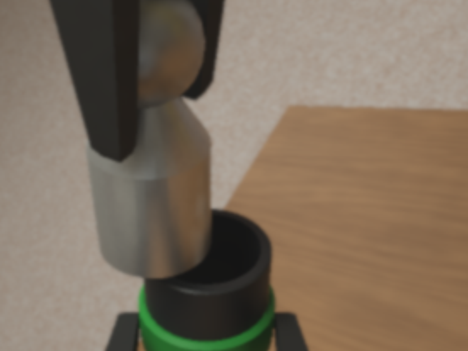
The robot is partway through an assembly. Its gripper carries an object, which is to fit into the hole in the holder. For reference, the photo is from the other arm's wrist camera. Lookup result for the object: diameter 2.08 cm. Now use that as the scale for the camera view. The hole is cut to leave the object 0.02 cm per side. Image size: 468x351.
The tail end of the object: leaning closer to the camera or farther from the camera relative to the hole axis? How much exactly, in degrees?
Closer, 0.1 degrees
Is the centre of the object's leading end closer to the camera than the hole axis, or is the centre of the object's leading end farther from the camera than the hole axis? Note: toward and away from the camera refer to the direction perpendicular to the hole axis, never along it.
Closer
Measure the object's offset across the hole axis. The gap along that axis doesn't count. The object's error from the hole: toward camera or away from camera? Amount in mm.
Toward camera, 4 mm.
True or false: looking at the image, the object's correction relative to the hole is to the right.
True
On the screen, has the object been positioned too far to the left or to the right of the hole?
It has been positioned too far to the left.
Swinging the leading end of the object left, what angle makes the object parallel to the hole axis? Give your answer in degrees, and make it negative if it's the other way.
+0.1
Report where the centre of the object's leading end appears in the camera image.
(155, 242)
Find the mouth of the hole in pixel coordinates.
(206, 247)
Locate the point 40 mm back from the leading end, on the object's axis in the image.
(141, 35)
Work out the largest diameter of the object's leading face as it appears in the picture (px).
106 px
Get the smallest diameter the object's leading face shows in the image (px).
69 px
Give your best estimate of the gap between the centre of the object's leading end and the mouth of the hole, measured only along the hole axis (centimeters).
0.5 cm
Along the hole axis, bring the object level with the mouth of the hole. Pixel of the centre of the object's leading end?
(156, 263)
